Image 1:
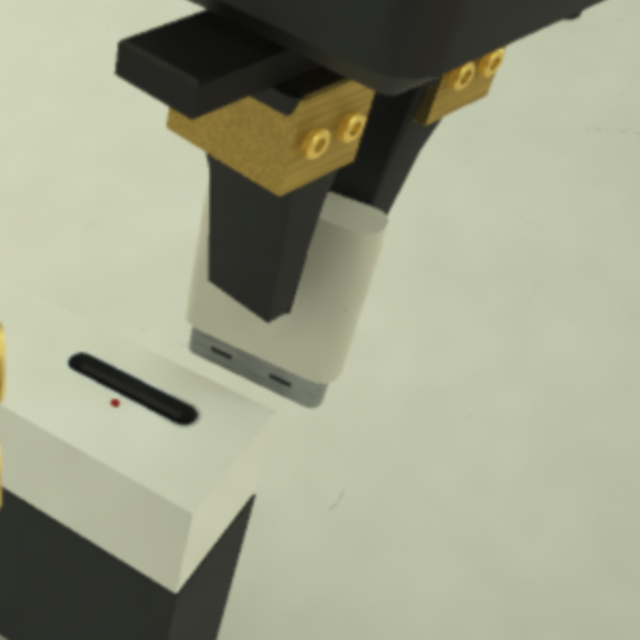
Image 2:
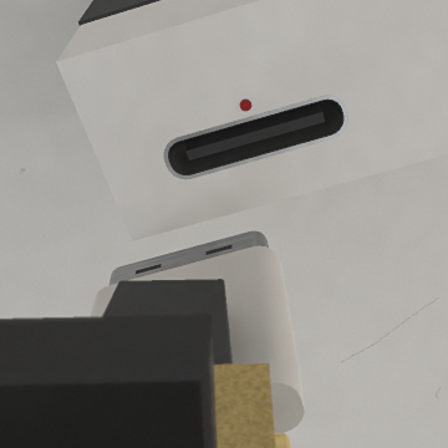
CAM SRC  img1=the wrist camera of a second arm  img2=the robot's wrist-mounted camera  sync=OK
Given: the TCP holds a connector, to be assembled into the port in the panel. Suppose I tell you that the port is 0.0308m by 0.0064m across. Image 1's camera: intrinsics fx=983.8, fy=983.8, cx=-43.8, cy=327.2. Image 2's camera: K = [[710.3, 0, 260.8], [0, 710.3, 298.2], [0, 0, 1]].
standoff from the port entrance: 0.6 mm
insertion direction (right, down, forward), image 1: [0.03, 0.75, 0.66]
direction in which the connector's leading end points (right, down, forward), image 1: [0.03, 0.75, 0.66]
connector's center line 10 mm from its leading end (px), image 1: (261, 337)
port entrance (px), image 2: (255, 138)
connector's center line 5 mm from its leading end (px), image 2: (188, 275)
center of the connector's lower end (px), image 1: (253, 372)
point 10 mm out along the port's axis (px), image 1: (135, 353)
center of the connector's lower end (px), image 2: (189, 261)
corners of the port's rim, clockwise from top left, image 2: (163, 145), (338, 95), (346, 130), (176, 179)
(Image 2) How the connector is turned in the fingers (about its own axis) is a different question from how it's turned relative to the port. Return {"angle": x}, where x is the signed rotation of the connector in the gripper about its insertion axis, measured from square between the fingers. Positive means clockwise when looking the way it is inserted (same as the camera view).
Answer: {"angle": -15.3}
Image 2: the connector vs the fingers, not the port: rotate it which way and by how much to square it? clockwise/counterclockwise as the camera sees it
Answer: clockwise, 15.3°
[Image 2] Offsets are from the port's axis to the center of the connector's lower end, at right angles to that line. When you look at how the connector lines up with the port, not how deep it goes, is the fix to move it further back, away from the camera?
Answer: No
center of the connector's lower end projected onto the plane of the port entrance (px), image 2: (189, 260)
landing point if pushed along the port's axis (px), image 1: (253, 374)
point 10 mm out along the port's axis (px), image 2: (258, 160)
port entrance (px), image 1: (130, 387)
